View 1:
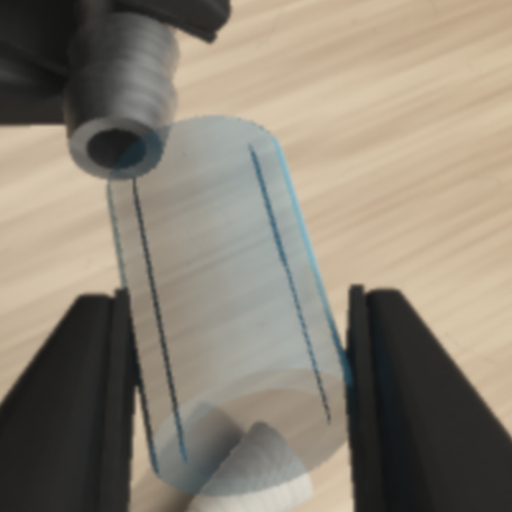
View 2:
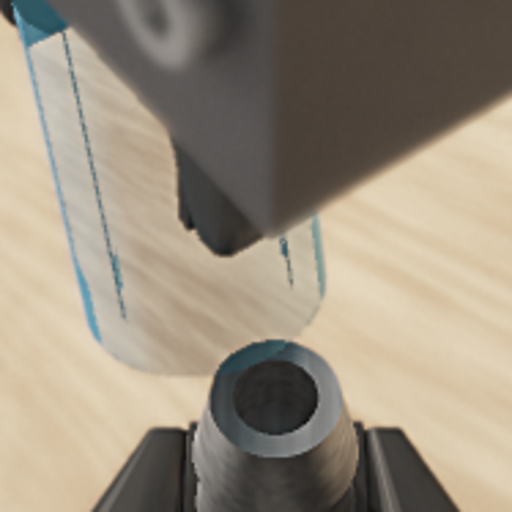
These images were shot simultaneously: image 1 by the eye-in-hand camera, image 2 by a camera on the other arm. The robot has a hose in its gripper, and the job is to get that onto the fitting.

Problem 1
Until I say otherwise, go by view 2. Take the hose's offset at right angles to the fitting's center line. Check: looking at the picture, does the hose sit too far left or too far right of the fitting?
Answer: Too far left
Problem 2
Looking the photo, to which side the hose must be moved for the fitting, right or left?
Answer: Right
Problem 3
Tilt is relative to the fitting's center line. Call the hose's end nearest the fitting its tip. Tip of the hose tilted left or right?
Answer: Right
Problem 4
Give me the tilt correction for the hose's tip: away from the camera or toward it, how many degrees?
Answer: Away from the camera, 10.0°
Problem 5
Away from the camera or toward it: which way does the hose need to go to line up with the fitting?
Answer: toward
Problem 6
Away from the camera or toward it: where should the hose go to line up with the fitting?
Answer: Toward it
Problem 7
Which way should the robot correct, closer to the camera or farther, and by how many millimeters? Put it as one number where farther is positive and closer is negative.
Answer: -6.1 mm
